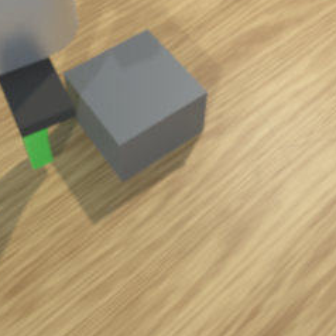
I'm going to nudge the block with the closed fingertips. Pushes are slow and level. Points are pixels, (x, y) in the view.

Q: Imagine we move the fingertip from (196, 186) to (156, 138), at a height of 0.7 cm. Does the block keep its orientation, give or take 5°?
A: Yes.
